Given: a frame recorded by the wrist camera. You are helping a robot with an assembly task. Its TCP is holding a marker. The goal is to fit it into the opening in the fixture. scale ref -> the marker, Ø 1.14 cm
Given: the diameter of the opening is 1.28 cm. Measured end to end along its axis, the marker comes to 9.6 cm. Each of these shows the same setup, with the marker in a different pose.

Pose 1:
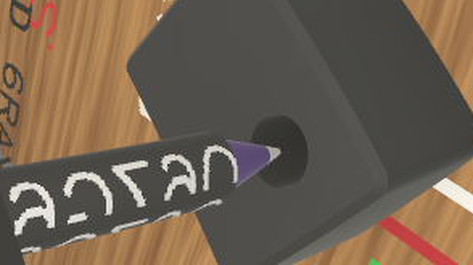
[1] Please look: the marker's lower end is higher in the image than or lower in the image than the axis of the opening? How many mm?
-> 0.0 mm
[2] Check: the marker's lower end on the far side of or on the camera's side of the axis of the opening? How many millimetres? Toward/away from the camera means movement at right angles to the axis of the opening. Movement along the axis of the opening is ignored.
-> 0.0 mm
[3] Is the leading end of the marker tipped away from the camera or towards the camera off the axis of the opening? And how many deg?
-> 0.0°
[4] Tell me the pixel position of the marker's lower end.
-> (277, 151)
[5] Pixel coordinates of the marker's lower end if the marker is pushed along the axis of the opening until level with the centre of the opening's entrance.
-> (278, 151)
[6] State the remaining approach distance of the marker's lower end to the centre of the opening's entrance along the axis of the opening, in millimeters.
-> 0.2 mm

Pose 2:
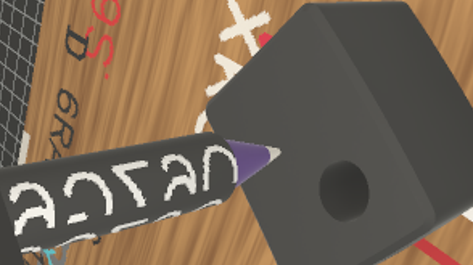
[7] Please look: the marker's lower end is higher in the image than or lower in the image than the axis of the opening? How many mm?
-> higher, 10.6 mm
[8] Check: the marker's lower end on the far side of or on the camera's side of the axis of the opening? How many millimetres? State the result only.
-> camera's side, 8.5 mm
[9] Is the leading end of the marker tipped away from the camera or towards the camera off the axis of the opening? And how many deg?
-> 0.0°
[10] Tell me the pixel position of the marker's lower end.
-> (277, 151)
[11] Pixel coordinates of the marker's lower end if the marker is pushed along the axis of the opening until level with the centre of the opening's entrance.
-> (362, 129)
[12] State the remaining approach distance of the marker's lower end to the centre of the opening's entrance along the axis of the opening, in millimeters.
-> 28.5 mm

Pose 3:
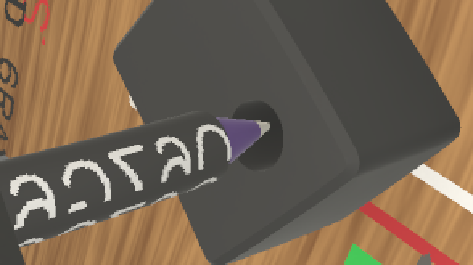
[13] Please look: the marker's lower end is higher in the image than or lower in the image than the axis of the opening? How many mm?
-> higher, 1.2 mm
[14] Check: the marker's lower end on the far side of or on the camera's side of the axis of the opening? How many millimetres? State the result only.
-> camera's side, 4.6 mm
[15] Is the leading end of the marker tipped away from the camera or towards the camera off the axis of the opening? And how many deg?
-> away, 1.2°
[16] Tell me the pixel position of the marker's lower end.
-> (267, 125)
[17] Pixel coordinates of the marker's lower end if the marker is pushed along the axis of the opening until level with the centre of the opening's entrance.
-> (273, 124)
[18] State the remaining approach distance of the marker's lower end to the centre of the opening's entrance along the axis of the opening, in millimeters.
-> 1.7 mm

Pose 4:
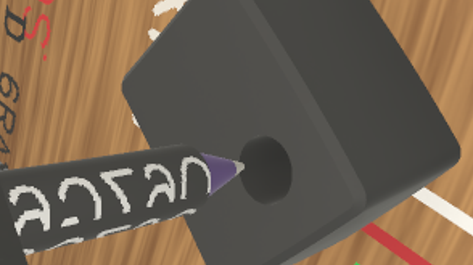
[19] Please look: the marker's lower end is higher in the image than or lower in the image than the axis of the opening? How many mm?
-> higher, 1.9 mm
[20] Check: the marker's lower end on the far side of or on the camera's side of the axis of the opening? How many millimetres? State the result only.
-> far side, 0.3 mm
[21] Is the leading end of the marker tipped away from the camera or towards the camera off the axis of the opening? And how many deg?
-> away, 6.9°
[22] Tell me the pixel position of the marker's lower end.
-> (242, 166)
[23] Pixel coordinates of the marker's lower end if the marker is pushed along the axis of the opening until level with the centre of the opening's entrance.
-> (261, 160)
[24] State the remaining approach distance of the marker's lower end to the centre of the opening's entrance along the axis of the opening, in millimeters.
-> 5.5 mm

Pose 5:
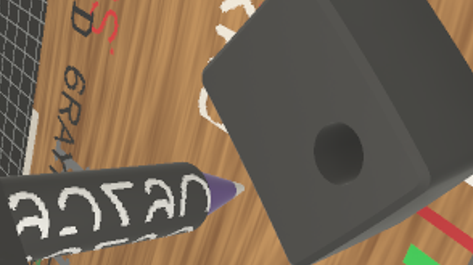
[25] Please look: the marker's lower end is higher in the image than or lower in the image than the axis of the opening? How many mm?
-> lower, 0.9 mm
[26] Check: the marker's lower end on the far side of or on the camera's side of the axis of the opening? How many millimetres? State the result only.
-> far side, 2.0 mm
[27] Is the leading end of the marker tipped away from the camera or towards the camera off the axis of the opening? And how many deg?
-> away, 10.2°
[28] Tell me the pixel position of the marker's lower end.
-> (242, 187)
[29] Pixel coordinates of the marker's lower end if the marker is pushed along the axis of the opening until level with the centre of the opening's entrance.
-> (331, 160)
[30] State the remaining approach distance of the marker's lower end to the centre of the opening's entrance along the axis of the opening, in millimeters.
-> 28.0 mm

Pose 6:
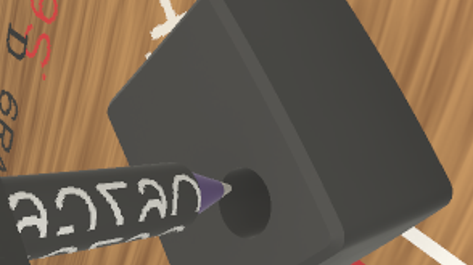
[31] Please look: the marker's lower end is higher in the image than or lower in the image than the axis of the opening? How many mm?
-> higher, 3.2 mm
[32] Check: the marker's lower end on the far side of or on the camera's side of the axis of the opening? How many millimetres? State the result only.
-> far side, 2.6 mm
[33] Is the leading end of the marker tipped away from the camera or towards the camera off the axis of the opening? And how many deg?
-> away, 10.6°
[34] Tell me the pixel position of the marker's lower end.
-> (229, 188)
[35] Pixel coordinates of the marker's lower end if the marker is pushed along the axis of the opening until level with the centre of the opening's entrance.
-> (230, 187)
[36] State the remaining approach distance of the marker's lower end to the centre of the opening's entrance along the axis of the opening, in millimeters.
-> 0.3 mm

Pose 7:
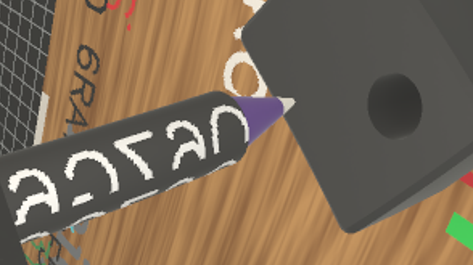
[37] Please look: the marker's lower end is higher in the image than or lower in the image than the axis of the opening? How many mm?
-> higher, 4.8 mm
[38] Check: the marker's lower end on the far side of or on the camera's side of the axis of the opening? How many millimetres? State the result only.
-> far side, 2.0 mm
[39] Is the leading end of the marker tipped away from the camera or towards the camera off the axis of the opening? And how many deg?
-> towards, 3.7°
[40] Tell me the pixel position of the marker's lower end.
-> (292, 101)
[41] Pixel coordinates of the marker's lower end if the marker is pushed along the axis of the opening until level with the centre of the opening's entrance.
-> (381, 83)
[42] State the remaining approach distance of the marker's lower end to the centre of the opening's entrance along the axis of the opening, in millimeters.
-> 30.0 mm
